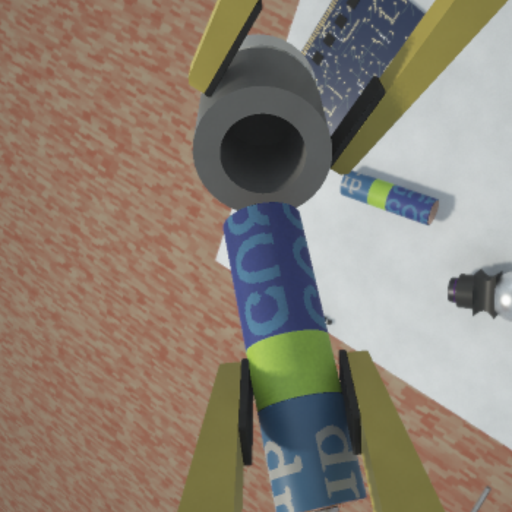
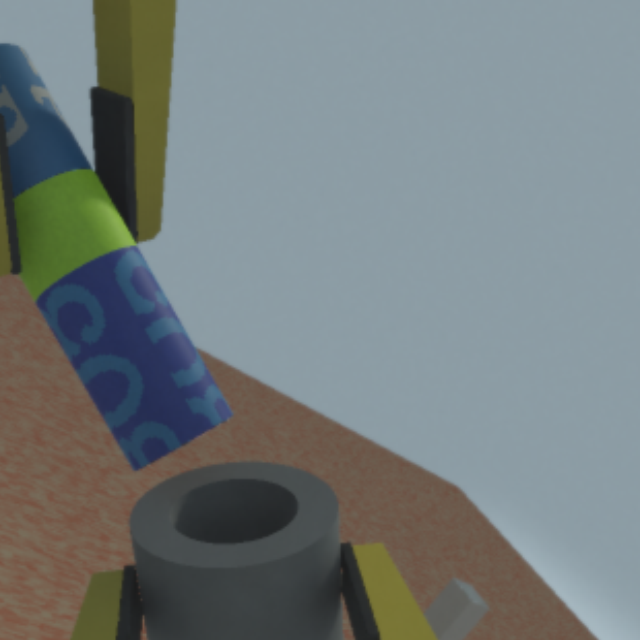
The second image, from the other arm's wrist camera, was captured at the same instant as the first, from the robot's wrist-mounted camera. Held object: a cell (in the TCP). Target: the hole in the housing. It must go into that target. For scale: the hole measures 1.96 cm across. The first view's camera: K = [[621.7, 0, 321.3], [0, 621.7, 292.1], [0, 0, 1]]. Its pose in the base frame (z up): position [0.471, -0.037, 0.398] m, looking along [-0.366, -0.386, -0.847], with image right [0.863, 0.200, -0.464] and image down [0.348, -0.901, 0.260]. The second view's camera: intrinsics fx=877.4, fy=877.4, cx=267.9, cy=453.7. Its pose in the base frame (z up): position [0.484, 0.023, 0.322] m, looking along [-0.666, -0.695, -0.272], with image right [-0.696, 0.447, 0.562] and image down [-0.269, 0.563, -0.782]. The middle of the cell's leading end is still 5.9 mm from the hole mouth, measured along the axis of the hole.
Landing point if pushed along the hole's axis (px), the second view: (188, 476)
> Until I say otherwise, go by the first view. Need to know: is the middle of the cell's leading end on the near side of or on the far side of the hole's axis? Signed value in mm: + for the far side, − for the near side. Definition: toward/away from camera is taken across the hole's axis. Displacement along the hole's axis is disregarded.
14
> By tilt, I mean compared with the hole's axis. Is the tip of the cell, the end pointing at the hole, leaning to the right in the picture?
No
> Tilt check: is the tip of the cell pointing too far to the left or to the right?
left
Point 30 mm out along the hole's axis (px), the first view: (266, 223)
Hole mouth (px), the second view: (233, 509)
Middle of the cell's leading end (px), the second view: (184, 444)
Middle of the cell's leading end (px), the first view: (261, 221)
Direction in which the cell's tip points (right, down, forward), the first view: [-0.22, -0.92, 0.33]
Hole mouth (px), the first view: (263, 155)
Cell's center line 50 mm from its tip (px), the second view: (23, 165)
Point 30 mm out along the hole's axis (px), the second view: (215, 318)
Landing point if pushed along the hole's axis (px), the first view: (261, 208)
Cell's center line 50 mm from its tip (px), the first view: (306, 434)
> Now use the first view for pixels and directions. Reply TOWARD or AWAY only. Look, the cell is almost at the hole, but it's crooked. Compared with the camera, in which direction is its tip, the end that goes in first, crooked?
TOWARD
